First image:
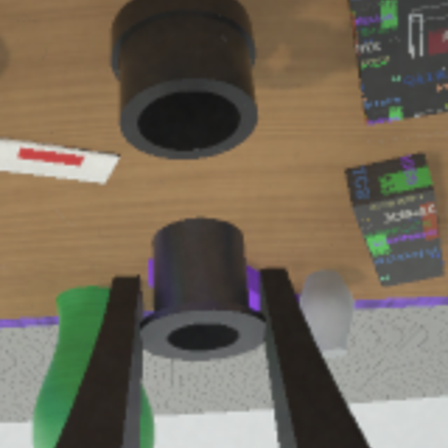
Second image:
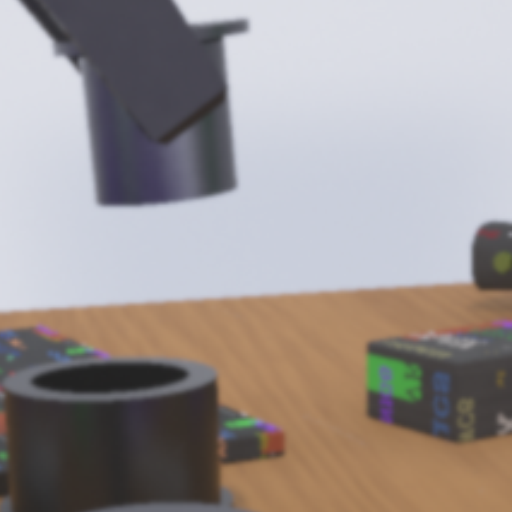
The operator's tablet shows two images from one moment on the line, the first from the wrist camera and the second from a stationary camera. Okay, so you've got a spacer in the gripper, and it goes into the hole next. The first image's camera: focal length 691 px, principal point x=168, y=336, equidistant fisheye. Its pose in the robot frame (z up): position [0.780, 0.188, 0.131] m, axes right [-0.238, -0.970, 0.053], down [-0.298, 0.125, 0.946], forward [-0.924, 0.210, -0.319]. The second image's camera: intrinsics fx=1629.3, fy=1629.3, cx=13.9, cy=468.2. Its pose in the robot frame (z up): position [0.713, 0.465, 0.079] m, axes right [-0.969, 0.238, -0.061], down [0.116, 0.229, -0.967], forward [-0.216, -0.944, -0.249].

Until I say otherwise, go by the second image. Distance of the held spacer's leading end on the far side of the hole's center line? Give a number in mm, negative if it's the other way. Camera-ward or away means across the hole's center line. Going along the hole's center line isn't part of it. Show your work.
The second image: leading end at x=166, y=194, hole at x=109, y=377
The first image: leading end at x=197, y=242, hole at x=189, y=122
Let g be the gap along the axis, d the offset away from the second image's camera, and s the offset to the right in the second image
s ≈ 10.4 mm
In the second image it looks 28.8 mm out along the axis: 0.98 g + 0.2 d = 28.8
In the first image it looks -0.3 mm across the axis (right is positive): 0.99 d - 0.14 s = -0.3
Solving: g = 29.1 mm, d = 1.2 mm
Answer: 1.2
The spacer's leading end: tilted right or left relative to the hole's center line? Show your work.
Leading end at x=166, y=194
10 mm back along its center line: x=159, y=132
If it were straight, that would be at x=164, y=131
The difference has a component of 4.1 px left
At about 6.31 px/mm, that's 4.1 / 6.31 = 0.6 mm
Its tail end leans asin(0.6 / 10) = 3° that way, so its leading end points right
Answer: right
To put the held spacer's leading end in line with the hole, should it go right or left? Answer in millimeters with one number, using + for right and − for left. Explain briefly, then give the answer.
Leading end at x=166, y=194, hole at x=109, y=377
Gap along the axis ≈ 29.2 mm
Pushed straight in, it lands at x=172, y=372
Its miss has a component of 63.4 px right
Scale that way ≈ 6.07 px/mm
Offset = 63.4 / 6.07 = 10.4 mm
Answer: -10.4
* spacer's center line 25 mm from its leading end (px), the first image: x=203, y=335
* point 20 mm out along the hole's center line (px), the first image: x=194, y=189
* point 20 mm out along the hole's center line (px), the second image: x=104, y=256
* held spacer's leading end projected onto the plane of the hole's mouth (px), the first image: x=190, y=145
